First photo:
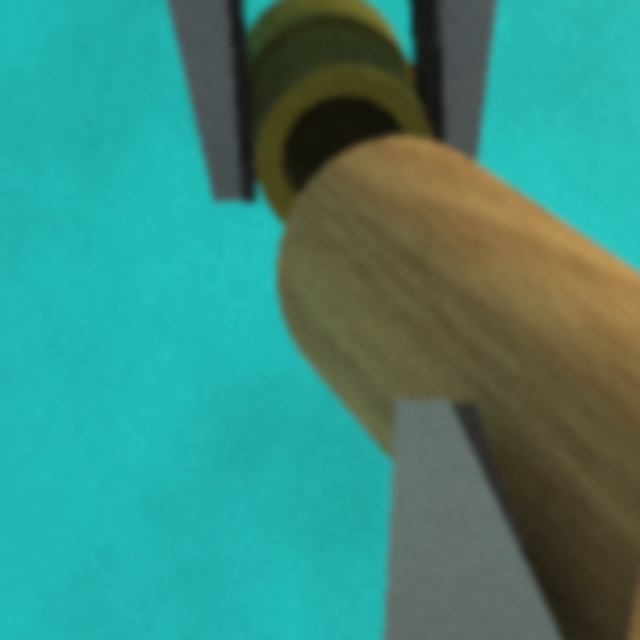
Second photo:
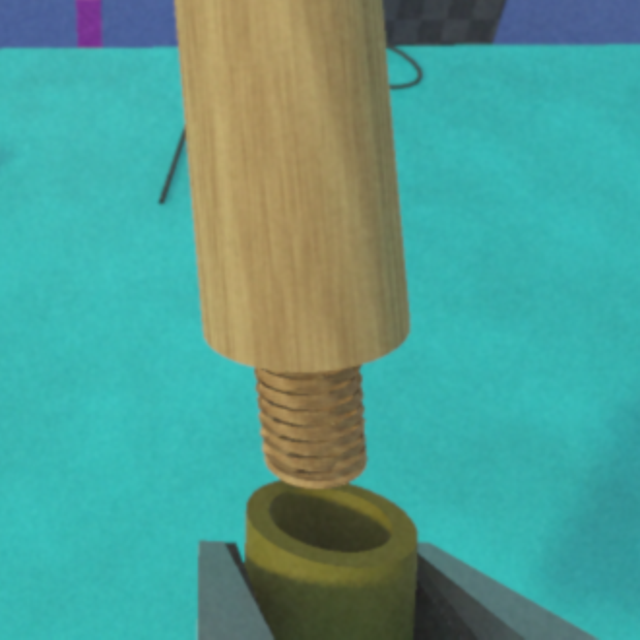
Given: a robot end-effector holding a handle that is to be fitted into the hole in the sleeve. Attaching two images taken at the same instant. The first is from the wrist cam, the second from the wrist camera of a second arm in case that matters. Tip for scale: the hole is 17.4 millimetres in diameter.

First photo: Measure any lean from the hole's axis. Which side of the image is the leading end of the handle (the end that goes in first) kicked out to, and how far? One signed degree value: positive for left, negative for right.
10°
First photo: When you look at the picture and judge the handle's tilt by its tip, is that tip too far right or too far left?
The tip is too far left.
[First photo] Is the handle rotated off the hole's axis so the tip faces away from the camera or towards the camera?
away
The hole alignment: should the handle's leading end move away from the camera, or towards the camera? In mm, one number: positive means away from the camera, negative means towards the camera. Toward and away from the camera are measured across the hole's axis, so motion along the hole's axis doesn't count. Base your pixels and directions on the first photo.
-7.1
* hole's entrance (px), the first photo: (346, 159)
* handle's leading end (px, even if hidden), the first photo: (355, 228)
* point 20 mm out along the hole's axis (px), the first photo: (360, 211)
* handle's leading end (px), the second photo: (314, 459)
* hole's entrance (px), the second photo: (329, 517)
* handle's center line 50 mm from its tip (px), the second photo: (287, 146)
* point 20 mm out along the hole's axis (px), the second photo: (334, 385)
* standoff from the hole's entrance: 5.3 mm
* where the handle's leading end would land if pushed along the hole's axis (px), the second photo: (313, 492)
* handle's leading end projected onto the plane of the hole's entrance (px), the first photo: (351, 214)
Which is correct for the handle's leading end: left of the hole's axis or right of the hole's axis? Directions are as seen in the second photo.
left
